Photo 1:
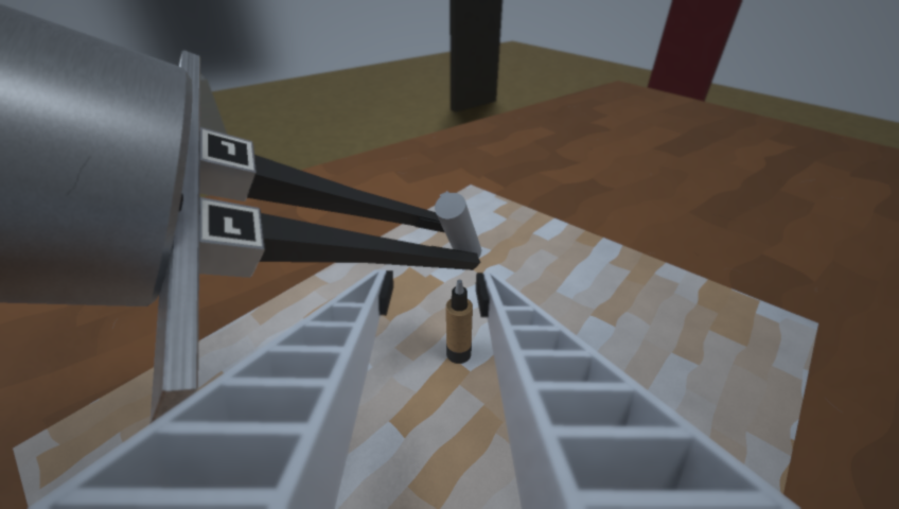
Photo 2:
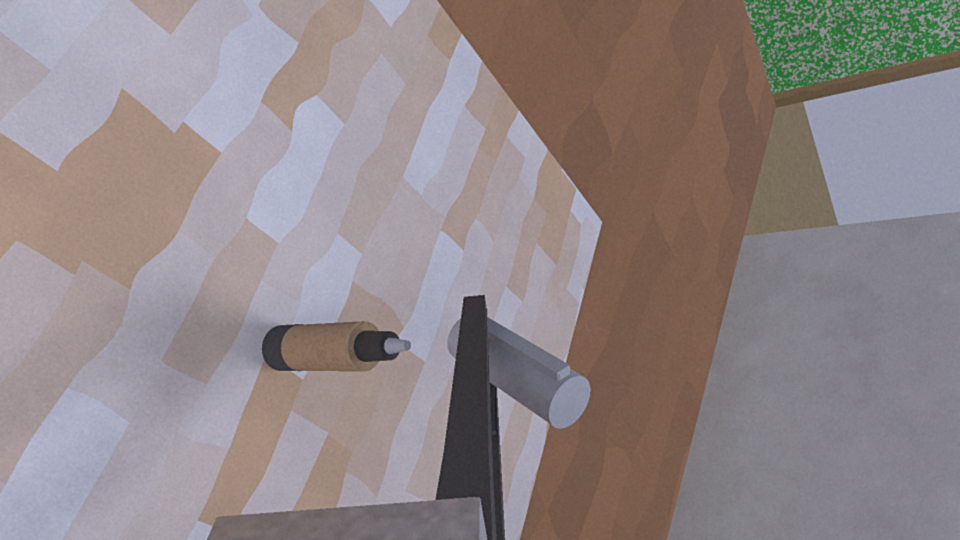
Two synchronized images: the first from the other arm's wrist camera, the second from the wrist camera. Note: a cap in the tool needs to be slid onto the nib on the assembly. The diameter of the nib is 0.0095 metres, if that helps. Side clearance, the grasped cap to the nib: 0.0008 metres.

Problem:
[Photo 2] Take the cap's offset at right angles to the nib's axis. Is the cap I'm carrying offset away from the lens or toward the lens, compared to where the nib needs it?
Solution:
It's offset away from the lens.

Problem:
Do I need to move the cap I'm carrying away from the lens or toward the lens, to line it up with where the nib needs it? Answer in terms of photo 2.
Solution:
I need to move it toward the lens.

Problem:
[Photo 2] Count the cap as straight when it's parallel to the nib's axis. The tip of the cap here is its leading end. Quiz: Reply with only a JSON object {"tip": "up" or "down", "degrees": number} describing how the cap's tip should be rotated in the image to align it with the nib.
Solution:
{"tip": "down", "degrees": 24}

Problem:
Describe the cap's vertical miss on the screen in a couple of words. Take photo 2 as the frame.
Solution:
Too far up

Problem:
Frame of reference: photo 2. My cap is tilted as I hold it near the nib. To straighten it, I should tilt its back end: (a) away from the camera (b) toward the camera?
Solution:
a
